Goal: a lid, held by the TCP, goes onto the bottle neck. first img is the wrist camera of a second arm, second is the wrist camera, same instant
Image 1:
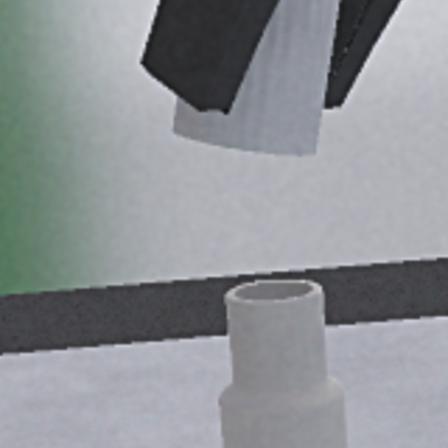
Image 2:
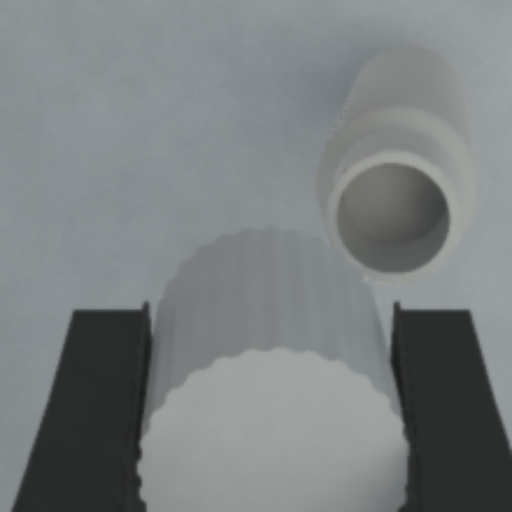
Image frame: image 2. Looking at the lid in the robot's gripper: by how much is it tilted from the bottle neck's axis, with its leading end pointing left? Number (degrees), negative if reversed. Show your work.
Leading end at [267, 330]
20 mm back along its center line: [272, 434]
If it were straight, that would be at [239, 400]
The difference has a component of 32.9 px right
At about 10.87 px/mm, that's 32.9 / 10.87 = 3.0 mm
Its tail end leans asin(3.0 / 20) = 9° that way, so its leading end points left
Answer: 9

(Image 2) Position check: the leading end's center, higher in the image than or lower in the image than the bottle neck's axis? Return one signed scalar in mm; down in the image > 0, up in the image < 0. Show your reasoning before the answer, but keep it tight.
Leading end at [267, 330], bottle neck at [392, 218]
Gap along the axis ≈ 28.7 mm
Pushed straight on, it lands at [295, 258]
Its miss has a component of 42.7 px down in the image
Scale that way ≈ 7.65 px/mm
Offset = 42.7 / 7.65 = 5.6 mm
Answer: 5.6

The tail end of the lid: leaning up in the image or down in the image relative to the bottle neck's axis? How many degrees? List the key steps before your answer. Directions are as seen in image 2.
Leading end at [267, 330]
20 mm back along its center line: [272, 434]
If it were straight, that would be at [239, 400]
The difference has a component of 34.2 px down in the image
At about 10.54 px/mm, that's 34.2 / 10.54 = 3.2 mm
Its tail end leans asin(3.2 / 20) = 9° that way, so its leading end points up in the image
Answer: 9° down

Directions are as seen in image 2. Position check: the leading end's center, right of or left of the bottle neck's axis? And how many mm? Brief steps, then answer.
Leading end at [267, 330], bottle neck at [392, 218]
Gap along the axis ≈ 28.7 mm
Pushed straight on, it lands at [295, 258]
Its miss has a component of 97.1 px left
Scale that way ≈ 7.82 px/mm
Offset = 97.1 / 7.82 = 12.4 mm
Answer: 12.4 mm left
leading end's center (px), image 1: [244, 142]
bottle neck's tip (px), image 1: [273, 290]
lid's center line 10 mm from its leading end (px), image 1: [253, 80]
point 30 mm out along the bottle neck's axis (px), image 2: [384, 286]
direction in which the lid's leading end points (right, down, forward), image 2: [-0.03, -0.27, 0.96]
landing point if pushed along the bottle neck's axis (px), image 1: [257, 310]
